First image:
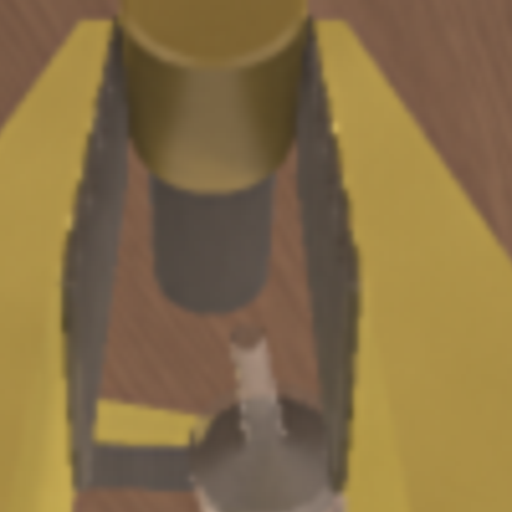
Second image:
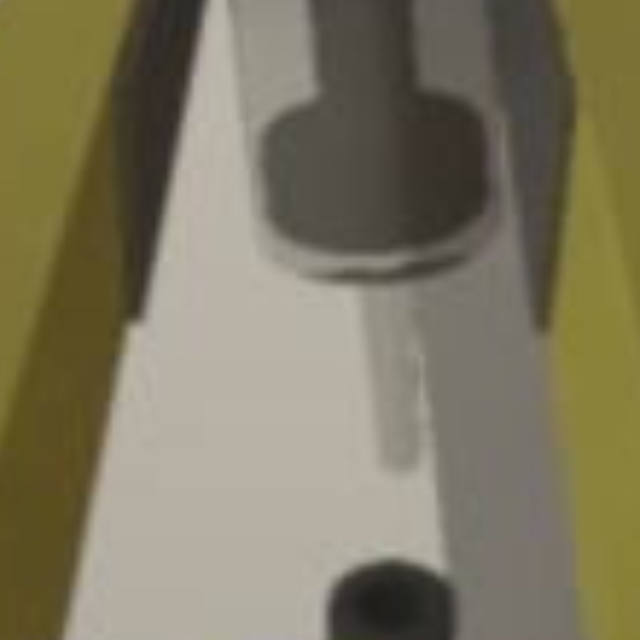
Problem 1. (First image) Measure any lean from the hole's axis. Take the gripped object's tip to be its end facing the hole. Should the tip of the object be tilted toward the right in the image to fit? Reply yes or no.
yes
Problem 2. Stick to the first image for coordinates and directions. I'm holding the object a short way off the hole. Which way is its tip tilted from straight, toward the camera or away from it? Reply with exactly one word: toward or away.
away
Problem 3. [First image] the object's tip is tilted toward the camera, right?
no
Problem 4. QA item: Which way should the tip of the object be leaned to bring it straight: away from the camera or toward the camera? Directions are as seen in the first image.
The tip should be leaned 5.1° toward the camera.
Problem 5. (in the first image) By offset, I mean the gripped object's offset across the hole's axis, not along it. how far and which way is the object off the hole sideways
4.0 mm right
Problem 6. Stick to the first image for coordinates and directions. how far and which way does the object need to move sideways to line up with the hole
4.0 mm left
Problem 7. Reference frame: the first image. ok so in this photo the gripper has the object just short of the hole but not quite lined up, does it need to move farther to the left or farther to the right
farther to the left
